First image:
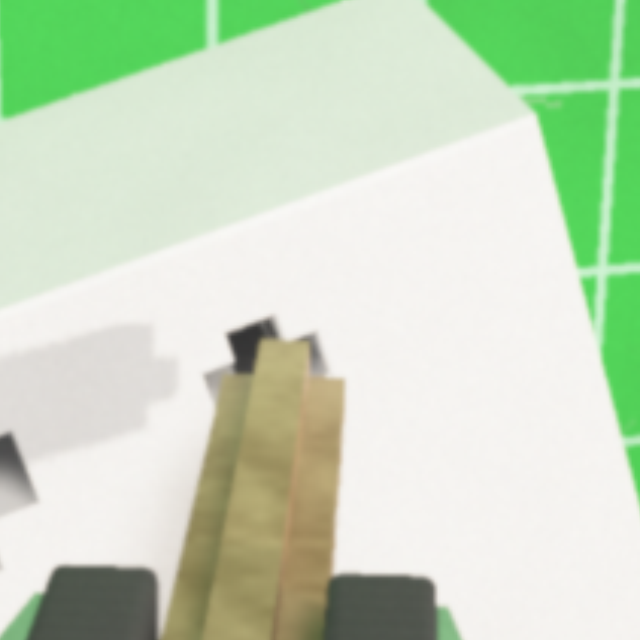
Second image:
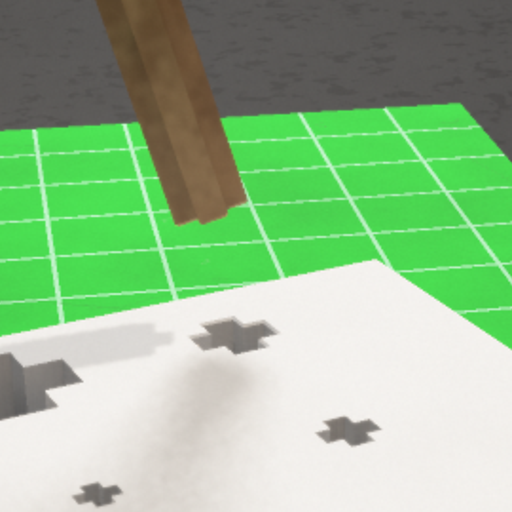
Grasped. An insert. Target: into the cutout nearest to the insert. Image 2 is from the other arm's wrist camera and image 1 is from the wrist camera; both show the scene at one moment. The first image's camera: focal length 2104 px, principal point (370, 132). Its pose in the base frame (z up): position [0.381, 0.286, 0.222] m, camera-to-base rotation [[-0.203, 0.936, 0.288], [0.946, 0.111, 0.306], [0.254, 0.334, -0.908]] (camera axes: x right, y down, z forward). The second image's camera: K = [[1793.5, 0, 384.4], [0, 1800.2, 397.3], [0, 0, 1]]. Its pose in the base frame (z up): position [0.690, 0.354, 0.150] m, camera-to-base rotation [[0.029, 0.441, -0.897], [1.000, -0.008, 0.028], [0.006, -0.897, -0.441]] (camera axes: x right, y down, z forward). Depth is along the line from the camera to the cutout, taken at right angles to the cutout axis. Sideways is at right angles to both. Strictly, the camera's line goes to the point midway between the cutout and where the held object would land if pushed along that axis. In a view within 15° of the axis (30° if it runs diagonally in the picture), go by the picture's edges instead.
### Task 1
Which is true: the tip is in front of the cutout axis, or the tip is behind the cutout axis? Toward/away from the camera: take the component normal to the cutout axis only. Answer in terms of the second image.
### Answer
behind
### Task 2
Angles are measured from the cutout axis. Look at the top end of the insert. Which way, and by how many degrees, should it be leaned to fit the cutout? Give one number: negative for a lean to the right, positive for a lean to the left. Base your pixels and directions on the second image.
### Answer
-16°
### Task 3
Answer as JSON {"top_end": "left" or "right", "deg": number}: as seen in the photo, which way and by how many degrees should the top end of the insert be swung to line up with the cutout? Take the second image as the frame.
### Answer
{"top_end": "right", "deg": 16}
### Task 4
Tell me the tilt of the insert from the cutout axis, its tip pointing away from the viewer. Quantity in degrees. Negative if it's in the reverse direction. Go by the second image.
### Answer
-4
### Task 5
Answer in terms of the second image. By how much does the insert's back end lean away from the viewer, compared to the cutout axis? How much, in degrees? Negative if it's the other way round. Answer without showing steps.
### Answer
4
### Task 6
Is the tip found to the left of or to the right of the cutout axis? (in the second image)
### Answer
left
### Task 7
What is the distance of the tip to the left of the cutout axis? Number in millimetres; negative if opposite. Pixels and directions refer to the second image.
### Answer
3
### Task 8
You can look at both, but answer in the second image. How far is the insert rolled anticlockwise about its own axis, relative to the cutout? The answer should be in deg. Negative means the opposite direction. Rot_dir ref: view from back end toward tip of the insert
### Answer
-18
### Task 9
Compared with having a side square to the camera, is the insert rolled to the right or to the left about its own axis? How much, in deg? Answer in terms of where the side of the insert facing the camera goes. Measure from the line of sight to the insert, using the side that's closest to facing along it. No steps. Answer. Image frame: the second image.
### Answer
1 degree right
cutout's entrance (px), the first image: (266, 376)
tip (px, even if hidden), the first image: (284, 395)
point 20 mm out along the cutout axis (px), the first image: (315, 478)
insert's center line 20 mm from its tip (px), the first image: (270, 490)
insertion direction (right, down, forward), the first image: [-0.25, -0.33, 0.91]
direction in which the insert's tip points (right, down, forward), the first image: [0.02, -0.24, 0.97]
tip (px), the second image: (211, 211)
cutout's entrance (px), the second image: (234, 334)
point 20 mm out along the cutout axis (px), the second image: (229, 198)
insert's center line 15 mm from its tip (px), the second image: (175, 109)
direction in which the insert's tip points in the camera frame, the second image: [0.28, 0.88, 0.39]
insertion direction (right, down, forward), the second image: [-0.01, 0.90, 0.44]
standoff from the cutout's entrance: 16 mm
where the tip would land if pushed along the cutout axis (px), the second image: (215, 318)
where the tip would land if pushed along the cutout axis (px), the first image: (247, 319)
